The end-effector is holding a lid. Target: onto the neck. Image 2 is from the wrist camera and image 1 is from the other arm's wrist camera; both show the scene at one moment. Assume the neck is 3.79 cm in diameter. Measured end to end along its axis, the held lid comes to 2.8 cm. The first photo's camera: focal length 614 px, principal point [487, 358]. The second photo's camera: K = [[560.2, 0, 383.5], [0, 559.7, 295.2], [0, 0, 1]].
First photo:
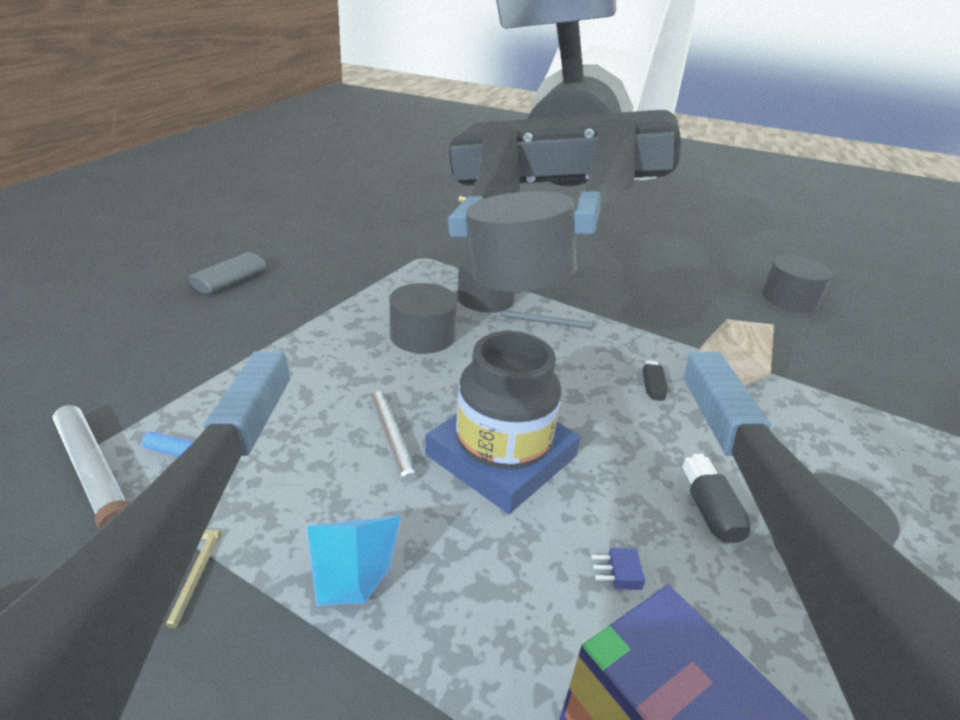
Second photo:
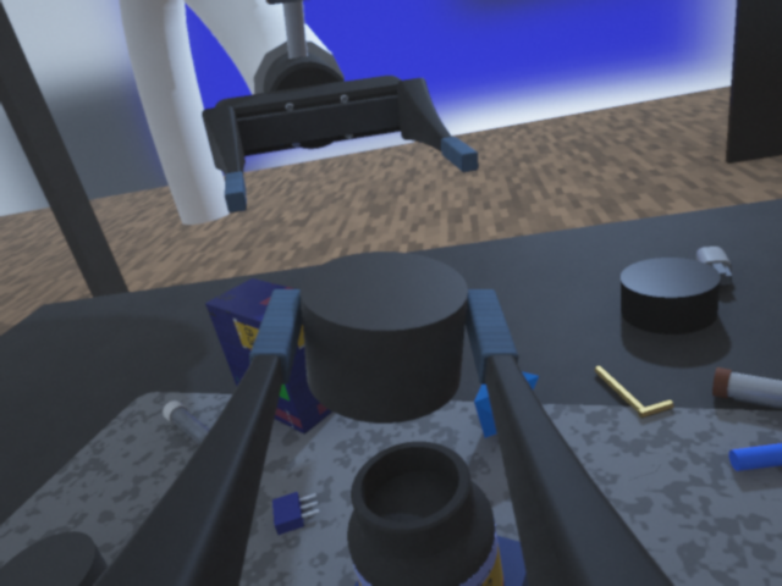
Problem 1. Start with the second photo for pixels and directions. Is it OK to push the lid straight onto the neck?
No. Tilt the lid's tail end 11° to the left and 4° further from the camera, pivoting on its lower end. Then slide it straight on.
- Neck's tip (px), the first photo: [514, 352]
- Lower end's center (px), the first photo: [524, 271]
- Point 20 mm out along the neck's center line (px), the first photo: [519, 314]
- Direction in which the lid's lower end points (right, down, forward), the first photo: [0.10, 0.87, 0.49]
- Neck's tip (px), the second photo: [409, 481]
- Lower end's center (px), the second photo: [383, 372]
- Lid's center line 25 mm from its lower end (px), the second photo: [383, 294]
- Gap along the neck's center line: 40.9 mm
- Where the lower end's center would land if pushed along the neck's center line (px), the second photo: [409, 480]
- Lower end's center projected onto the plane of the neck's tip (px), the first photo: [514, 352]

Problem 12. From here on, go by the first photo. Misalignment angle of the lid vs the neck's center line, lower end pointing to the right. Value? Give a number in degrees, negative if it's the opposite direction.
11

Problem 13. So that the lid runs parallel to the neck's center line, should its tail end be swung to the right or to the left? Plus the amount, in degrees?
Right, 11°
